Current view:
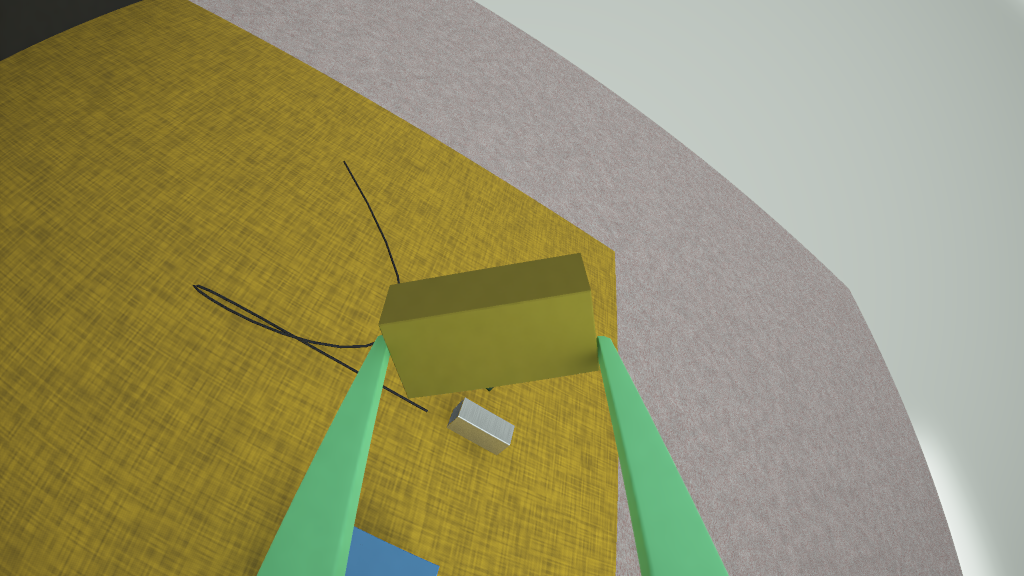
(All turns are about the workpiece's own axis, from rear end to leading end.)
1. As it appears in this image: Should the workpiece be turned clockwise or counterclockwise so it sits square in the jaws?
Clockwise

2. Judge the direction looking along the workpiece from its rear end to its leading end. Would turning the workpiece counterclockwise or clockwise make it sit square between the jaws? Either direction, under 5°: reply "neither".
Clockwise

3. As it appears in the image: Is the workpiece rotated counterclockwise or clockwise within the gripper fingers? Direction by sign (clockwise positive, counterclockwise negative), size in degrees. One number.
-12
